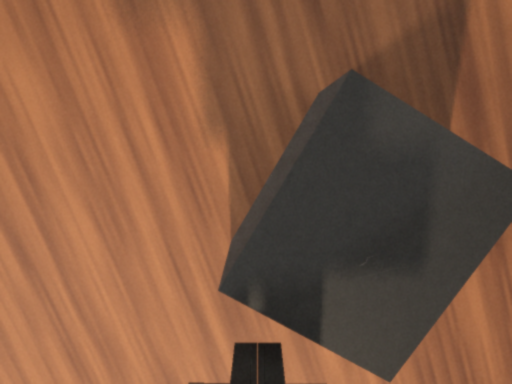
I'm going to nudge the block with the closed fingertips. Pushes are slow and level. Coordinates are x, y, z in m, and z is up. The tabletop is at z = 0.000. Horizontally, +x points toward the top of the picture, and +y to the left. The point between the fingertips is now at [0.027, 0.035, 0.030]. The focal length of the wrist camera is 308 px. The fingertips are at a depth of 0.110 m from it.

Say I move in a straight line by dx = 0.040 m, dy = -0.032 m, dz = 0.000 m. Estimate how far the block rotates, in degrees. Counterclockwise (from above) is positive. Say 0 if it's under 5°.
23

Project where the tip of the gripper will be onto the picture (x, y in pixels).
[353, 265]

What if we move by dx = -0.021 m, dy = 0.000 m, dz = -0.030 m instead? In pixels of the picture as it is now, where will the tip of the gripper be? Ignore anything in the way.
[257, 362]
